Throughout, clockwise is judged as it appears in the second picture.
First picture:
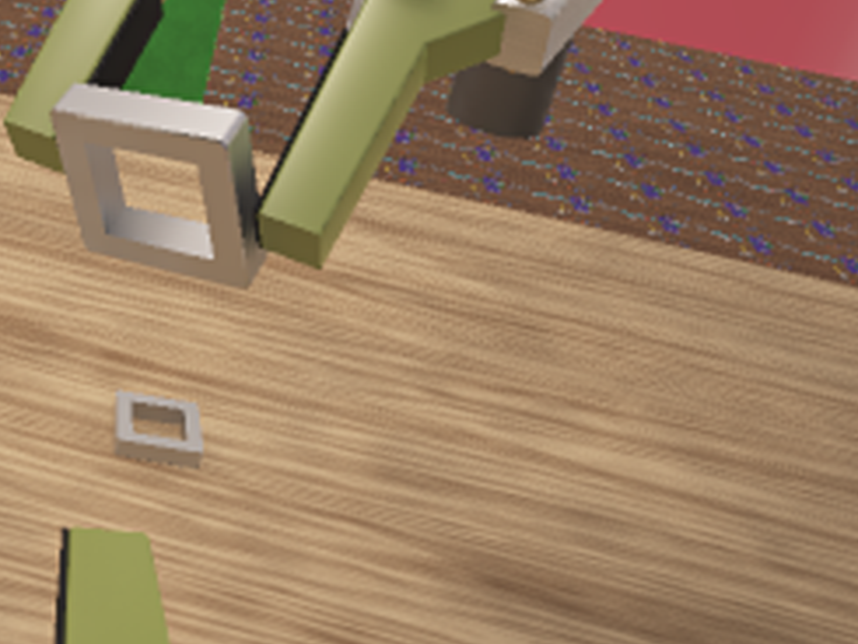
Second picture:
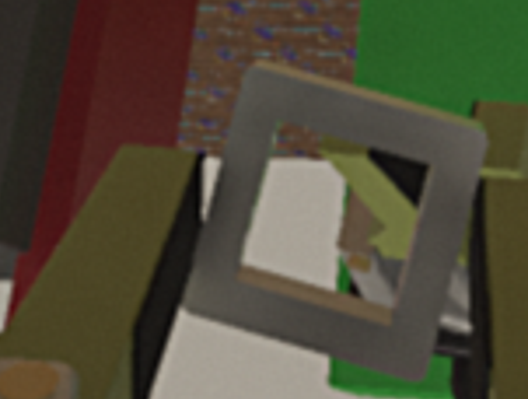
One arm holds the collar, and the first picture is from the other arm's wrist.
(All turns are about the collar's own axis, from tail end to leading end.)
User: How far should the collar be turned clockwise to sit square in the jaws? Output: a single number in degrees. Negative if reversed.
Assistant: -11

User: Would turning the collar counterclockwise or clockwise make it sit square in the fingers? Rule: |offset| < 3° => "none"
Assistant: counterclockwise
